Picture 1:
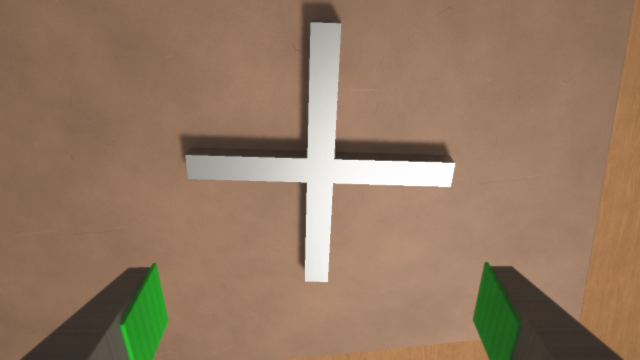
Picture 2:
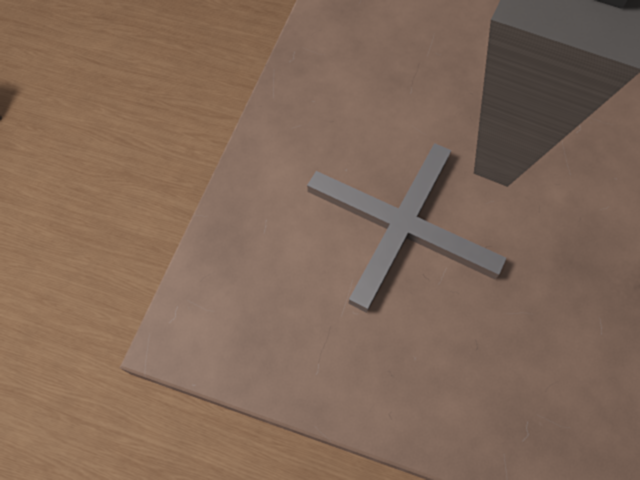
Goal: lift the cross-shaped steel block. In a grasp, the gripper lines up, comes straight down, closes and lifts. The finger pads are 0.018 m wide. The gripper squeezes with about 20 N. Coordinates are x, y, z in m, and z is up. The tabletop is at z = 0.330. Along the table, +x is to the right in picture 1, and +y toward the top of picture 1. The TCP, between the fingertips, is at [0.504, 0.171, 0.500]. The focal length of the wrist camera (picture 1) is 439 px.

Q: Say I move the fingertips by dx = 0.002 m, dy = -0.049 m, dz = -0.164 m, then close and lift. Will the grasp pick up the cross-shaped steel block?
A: No.
